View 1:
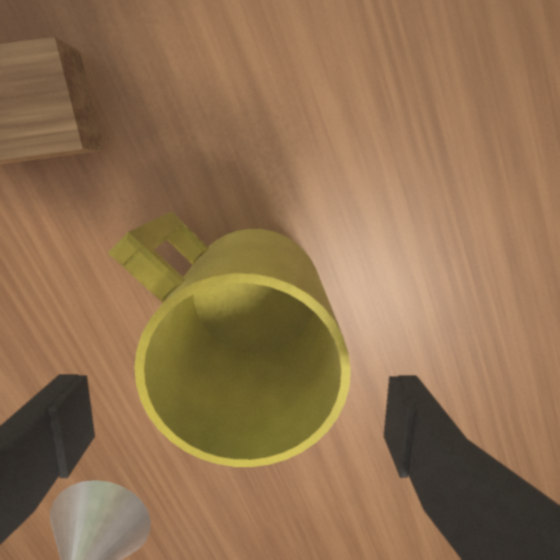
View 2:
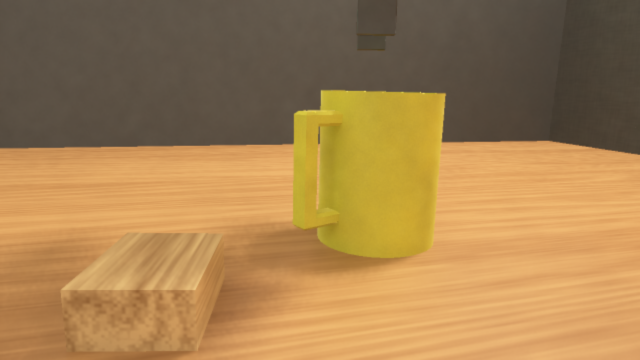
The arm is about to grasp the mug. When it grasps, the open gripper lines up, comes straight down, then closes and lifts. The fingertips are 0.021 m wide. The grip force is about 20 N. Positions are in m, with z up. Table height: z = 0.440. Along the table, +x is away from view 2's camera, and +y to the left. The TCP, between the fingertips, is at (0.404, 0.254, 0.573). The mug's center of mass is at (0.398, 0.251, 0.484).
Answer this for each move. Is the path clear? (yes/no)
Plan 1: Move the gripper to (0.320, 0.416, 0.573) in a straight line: yes
